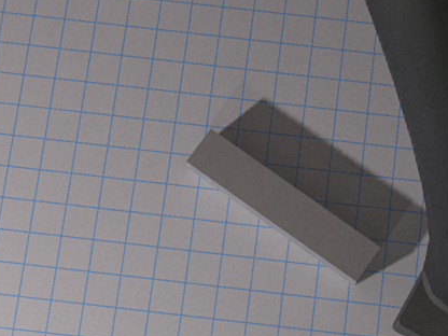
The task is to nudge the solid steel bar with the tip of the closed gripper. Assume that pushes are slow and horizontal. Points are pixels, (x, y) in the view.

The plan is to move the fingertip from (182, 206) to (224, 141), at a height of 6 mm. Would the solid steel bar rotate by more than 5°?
Yes.
